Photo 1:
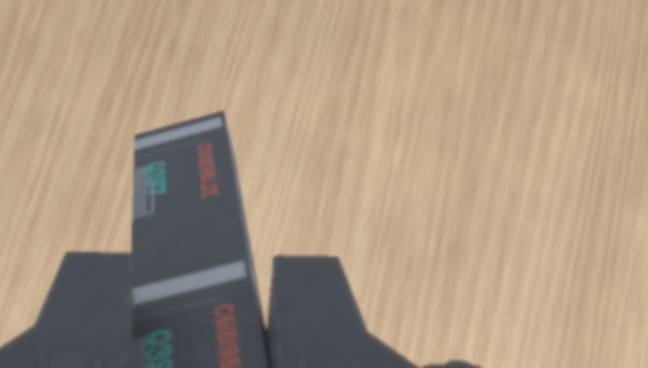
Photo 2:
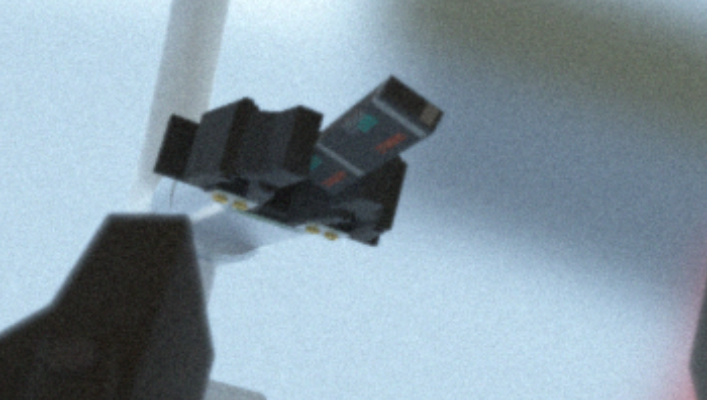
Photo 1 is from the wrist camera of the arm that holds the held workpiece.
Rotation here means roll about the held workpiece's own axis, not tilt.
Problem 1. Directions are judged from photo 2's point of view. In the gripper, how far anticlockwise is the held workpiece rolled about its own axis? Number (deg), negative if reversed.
-16

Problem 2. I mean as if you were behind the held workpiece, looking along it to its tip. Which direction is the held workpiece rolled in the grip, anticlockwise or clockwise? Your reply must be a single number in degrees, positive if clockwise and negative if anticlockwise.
-16

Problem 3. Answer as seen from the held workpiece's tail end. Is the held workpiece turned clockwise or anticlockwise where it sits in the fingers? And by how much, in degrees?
Anticlockwise, 16 deg
